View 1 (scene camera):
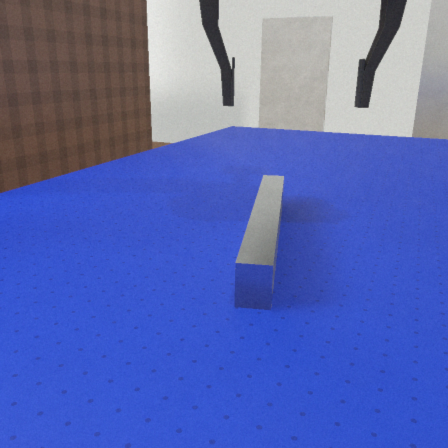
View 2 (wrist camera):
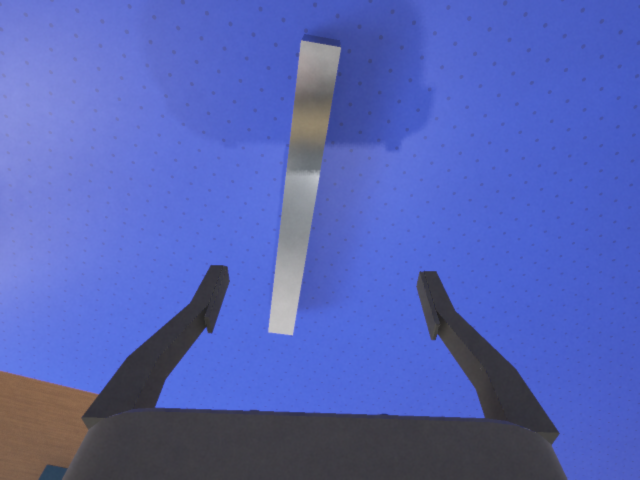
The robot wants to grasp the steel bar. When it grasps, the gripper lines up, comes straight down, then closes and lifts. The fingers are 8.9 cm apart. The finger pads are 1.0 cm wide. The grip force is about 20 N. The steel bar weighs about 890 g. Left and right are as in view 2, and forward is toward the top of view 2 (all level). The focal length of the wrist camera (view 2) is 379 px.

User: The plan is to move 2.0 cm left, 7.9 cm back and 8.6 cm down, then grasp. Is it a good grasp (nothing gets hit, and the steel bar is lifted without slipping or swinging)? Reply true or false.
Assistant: false

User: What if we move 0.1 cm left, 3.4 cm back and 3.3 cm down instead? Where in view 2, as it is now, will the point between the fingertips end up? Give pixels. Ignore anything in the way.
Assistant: (322, 283)

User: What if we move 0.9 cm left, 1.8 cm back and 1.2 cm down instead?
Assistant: (306, 287)

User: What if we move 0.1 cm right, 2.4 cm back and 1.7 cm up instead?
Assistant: (323, 338)

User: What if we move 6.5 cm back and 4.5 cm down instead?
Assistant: (323, 307)
